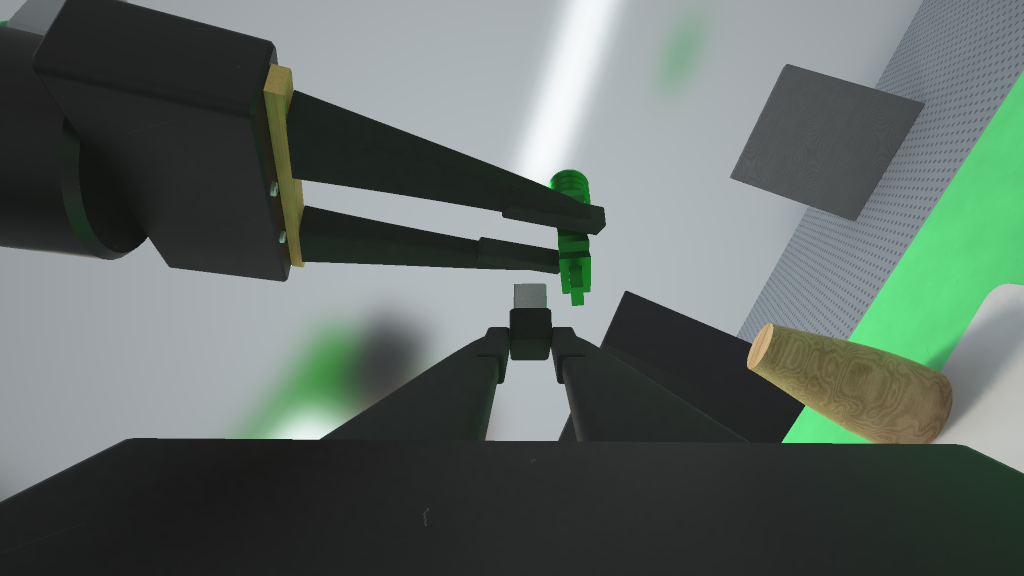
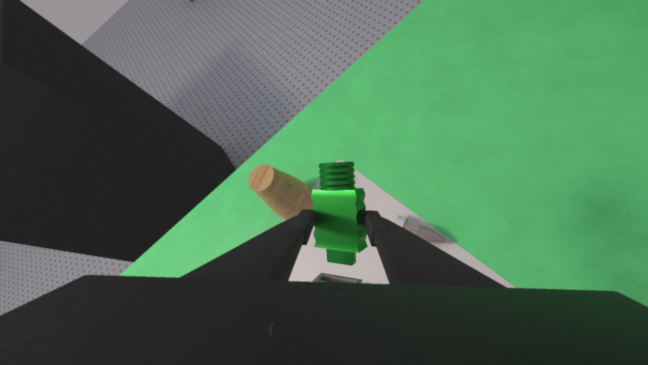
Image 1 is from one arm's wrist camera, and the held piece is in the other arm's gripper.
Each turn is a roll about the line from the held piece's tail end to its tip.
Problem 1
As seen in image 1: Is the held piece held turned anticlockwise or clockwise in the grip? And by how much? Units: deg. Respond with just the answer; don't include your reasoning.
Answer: anticlockwise, 28 deg
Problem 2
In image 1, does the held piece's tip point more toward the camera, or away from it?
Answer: toward
